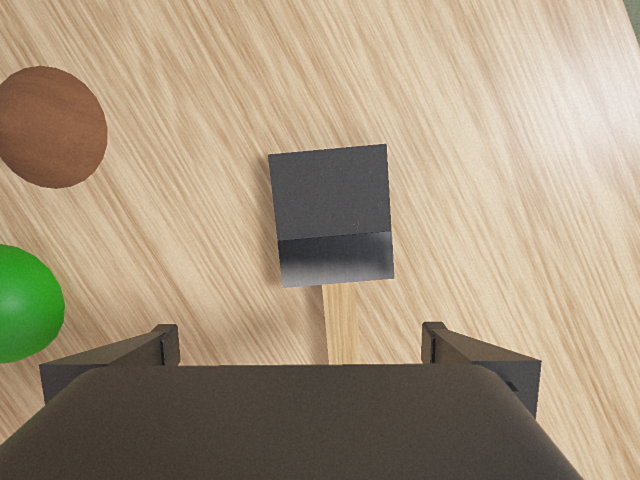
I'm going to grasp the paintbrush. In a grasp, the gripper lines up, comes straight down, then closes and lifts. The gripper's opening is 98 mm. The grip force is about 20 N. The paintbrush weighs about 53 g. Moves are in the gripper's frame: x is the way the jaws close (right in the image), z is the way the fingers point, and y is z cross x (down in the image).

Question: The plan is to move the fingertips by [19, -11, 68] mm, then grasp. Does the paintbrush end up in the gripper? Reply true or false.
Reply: true

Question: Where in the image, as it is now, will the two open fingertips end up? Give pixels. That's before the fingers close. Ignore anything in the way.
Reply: [252, 270] and [426, 269]

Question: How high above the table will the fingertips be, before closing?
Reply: 2 mm
